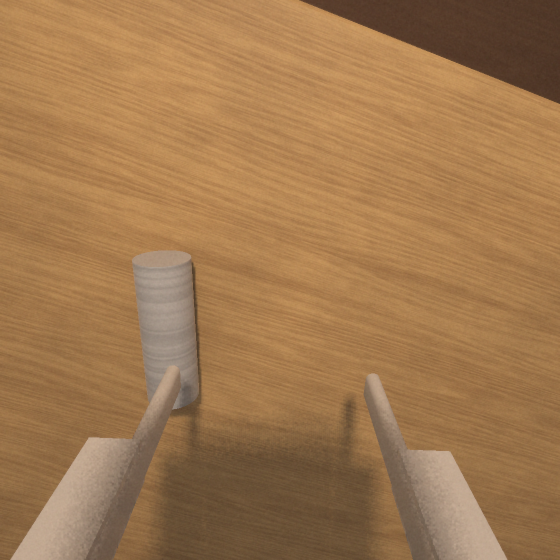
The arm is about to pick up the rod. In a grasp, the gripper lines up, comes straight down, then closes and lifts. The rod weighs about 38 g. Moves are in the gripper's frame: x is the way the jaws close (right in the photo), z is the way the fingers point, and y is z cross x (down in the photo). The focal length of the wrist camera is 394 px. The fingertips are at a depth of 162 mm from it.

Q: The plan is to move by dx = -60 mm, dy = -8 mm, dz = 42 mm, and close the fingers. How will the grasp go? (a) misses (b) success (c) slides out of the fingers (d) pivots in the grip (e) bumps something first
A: b
